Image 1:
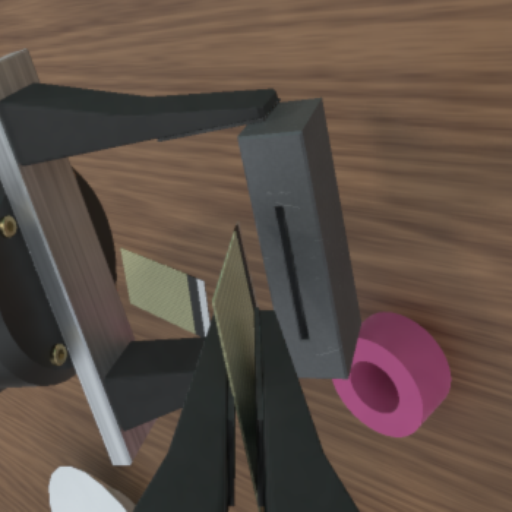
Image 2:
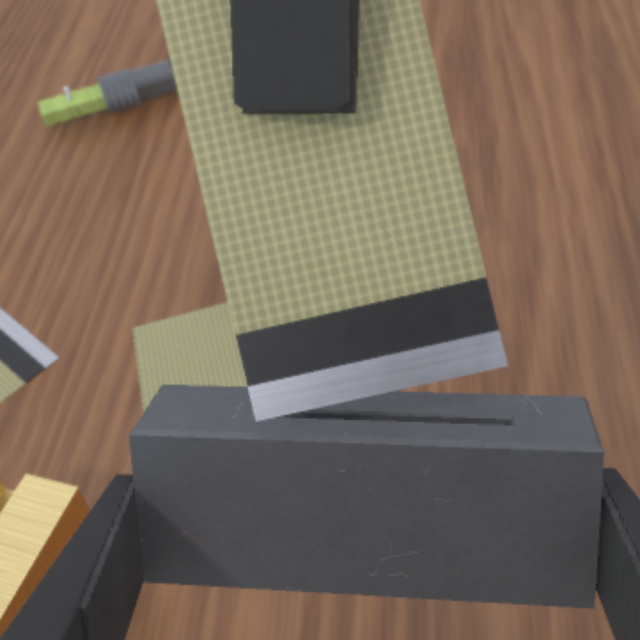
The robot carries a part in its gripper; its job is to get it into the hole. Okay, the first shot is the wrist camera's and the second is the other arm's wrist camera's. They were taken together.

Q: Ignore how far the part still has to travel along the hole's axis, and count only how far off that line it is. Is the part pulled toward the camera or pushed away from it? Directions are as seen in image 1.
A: pushed
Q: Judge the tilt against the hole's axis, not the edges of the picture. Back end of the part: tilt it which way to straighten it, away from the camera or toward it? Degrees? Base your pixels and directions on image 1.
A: Away from the camera, 20°
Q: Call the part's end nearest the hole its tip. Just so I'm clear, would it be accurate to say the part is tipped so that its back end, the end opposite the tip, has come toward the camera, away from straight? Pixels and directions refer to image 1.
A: Yes
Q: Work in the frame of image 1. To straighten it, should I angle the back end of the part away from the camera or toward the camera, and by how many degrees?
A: Away from the camera, 20 degrees
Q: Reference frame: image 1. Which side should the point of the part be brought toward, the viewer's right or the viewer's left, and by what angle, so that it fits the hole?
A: The viewer's right, 6°
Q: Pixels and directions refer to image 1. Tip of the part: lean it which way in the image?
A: Right
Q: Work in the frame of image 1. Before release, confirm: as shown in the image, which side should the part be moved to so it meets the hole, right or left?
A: Right
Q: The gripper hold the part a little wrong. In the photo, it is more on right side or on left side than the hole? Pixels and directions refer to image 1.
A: Left side
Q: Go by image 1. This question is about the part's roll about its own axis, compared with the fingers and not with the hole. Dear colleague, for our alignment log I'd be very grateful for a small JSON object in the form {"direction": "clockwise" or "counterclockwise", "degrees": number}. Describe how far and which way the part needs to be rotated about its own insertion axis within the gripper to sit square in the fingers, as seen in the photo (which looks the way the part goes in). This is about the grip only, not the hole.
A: {"direction": "clockwise", "degrees": 12}
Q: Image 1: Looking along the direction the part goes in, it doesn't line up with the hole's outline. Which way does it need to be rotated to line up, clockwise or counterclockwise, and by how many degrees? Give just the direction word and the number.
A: clockwise 4
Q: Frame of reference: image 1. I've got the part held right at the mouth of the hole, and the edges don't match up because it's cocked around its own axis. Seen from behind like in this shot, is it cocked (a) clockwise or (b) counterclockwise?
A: b
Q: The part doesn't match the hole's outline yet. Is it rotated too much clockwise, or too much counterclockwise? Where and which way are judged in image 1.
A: It's rotated too much counterclockwise.
